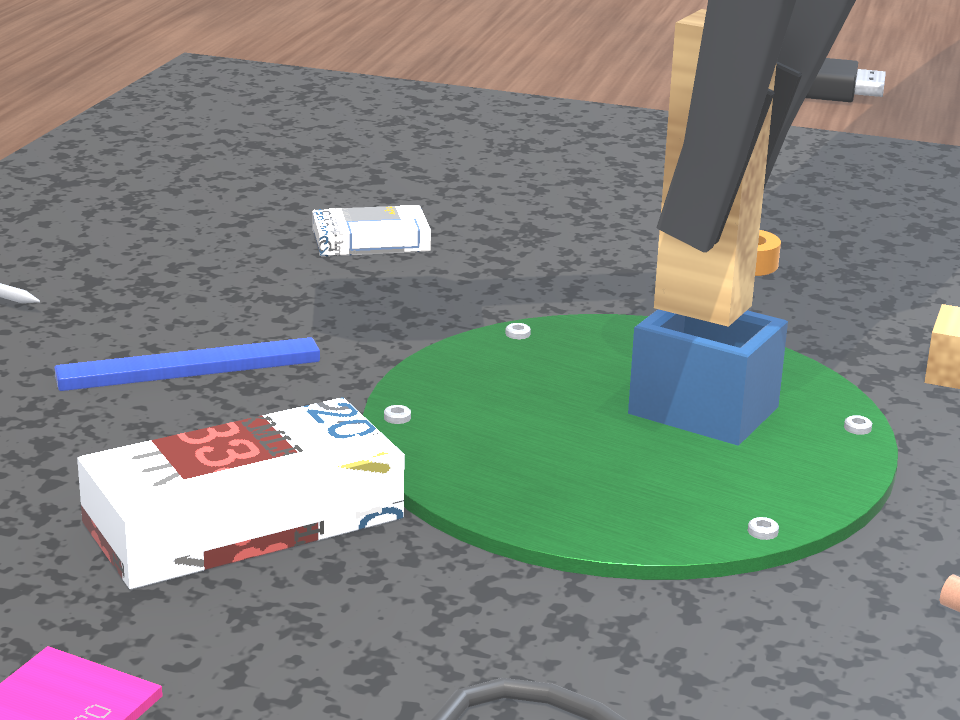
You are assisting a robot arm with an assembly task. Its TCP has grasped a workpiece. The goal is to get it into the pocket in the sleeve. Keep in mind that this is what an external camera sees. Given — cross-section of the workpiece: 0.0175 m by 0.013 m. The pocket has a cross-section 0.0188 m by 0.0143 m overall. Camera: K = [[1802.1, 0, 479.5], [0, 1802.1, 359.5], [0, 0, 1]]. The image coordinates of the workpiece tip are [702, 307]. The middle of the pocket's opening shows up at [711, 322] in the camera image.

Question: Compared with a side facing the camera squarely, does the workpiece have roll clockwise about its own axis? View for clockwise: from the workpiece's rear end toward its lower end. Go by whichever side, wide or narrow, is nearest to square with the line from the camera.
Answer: Yes
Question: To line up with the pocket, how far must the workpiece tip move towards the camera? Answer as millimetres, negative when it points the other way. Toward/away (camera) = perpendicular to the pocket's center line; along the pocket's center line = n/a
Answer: 4.2
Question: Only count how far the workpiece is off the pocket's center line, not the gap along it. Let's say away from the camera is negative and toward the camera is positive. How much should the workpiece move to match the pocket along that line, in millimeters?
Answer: +4.2 mm
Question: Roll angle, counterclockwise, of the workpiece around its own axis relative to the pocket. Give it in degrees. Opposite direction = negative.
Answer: 1
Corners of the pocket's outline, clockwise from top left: [657, 323], [686, 301], [765, 321], [738, 345]
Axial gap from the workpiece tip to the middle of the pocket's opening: 1.6 mm
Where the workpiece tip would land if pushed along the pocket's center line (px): [702, 314]
